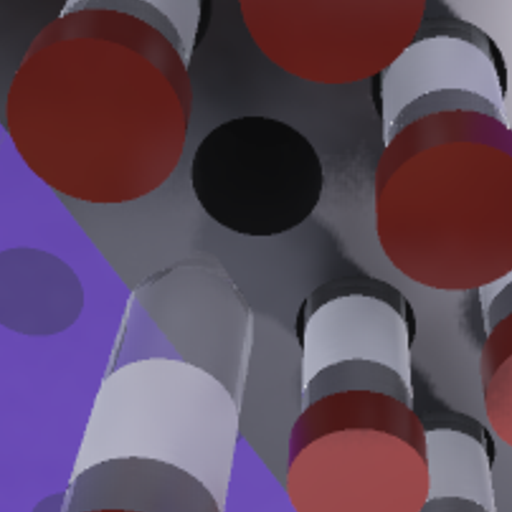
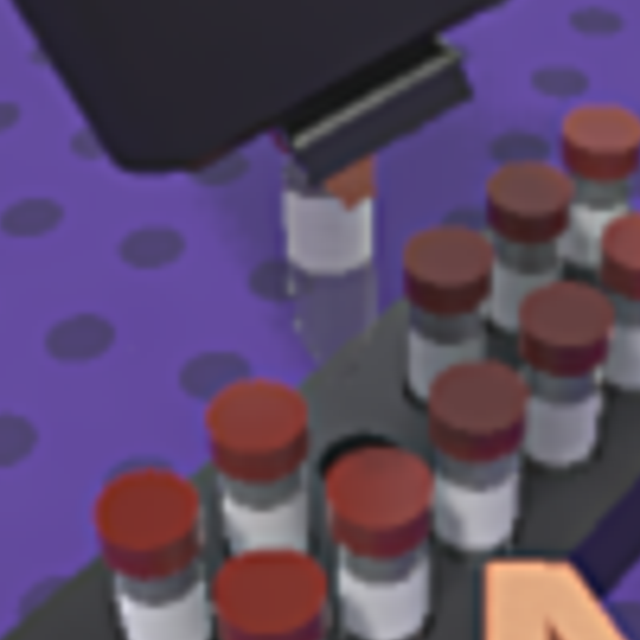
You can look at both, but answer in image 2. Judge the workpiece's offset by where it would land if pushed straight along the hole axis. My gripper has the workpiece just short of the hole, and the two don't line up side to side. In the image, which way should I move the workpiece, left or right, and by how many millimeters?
Right, 3 mm

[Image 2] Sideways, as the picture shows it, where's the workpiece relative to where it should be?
Too far left

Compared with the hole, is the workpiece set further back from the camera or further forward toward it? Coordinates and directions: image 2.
Further back

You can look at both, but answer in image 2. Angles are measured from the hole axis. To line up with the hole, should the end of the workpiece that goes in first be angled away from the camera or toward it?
away

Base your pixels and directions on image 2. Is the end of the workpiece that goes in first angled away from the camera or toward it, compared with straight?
toward
